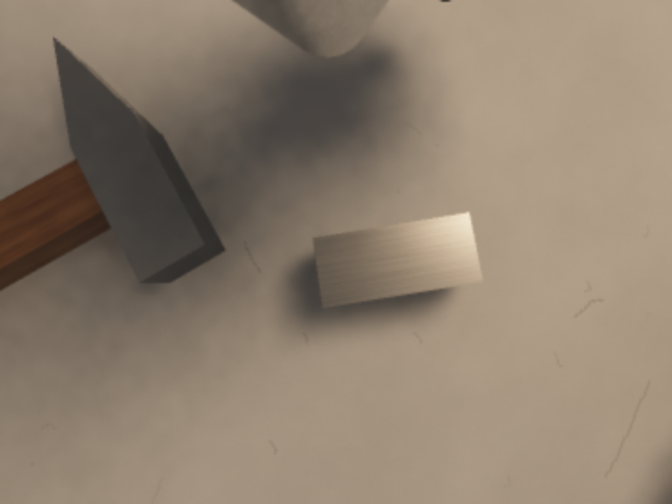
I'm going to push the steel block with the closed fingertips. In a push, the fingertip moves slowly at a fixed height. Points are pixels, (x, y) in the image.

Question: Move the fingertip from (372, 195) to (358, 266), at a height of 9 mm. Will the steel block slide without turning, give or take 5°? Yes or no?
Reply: No
